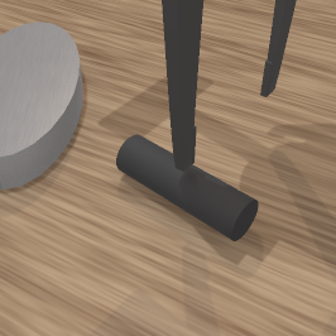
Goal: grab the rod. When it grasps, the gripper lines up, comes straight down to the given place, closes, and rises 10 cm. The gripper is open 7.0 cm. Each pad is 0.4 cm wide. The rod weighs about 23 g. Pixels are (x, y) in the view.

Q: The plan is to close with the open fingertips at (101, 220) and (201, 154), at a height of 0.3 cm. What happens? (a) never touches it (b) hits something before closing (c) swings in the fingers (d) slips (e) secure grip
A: e
